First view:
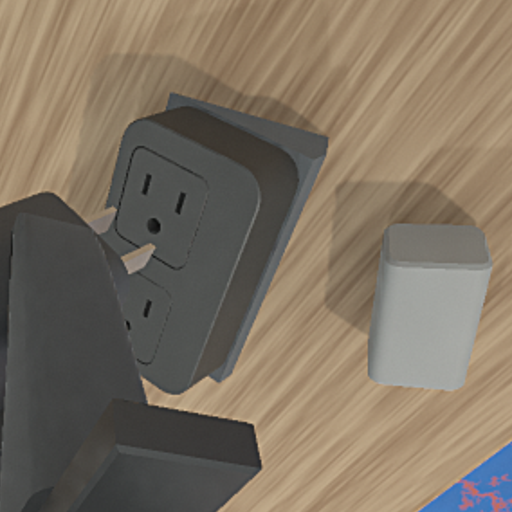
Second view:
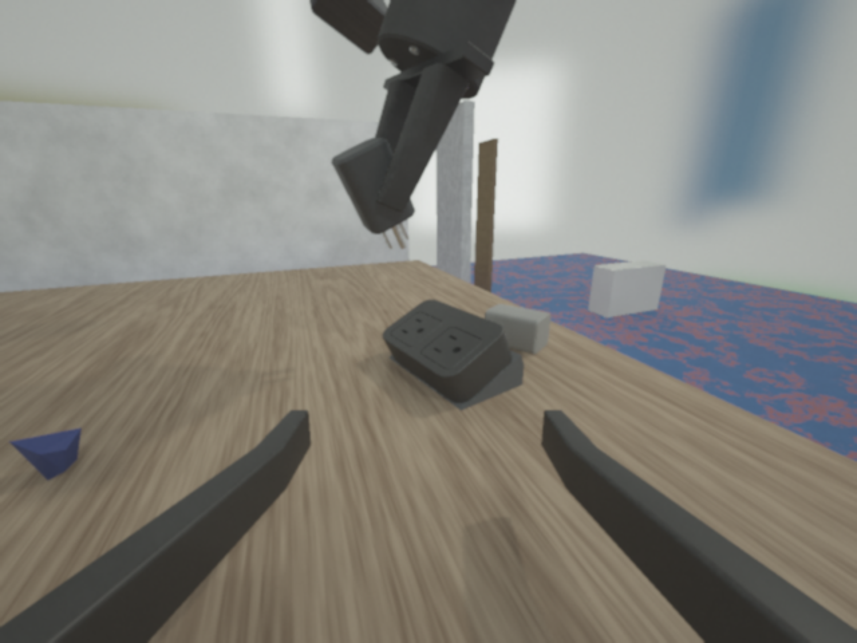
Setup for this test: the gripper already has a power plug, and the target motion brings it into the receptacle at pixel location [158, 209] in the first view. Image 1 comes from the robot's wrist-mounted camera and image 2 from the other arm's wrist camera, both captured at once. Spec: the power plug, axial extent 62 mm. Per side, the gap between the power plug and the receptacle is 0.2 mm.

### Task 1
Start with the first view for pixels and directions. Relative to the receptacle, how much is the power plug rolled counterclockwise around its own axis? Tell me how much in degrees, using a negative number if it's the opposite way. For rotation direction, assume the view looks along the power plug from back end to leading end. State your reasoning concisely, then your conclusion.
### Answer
Across its leading end, its midline runs from (101, 232) to (141, 272)
Matched to the receptacle, that would run from (99, 237) to (144, 266)
So it's rolled about 14° clockwise
Answer: -14

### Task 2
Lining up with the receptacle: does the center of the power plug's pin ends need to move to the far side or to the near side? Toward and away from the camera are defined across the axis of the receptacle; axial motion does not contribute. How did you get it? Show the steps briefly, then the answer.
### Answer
The first view: leading end at (121, 251), receptacle at (158, 209)
The second view: leading end at (401, 245), receptacle at (415, 328)
Let g be the gap along the axis, d the offset away from the first view's camera, and s the offset downward in the first view
s ≈ 6.3 mm
In the first view it looks 11.5 mm out along the axis: 0.63 g + 0.78 d - 0.02 s = 11.5
In the second view it looks 52.7 mm out along the axis: 0.85 g - 0.48 d - 0.21 s = 52.7
Solving: g = 49.4 mm, d = -25.0 mm
Answer: far side

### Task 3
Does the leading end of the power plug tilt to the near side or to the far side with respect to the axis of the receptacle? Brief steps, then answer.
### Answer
If it were straight, the power plug would be seen about 42° from end-on
It's seen about 45° from end-on
Its back end leans 45 - 42 = 3° to the far side, so its leading end points to the near side
Answer: near side
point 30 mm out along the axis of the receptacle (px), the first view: (94, 236)
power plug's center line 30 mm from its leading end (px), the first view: (29, 295)
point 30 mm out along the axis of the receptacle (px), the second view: (397, 291)
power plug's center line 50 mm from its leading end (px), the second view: (366, 170)
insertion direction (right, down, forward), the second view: [0.36, 0.78, 0.52]
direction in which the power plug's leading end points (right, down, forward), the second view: [0.36, 0.75, 0.55]
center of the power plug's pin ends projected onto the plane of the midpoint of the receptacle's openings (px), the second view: (428, 305)
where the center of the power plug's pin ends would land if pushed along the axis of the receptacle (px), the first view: (232, 200)

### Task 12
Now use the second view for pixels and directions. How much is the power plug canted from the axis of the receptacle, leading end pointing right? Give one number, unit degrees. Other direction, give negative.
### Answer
+1
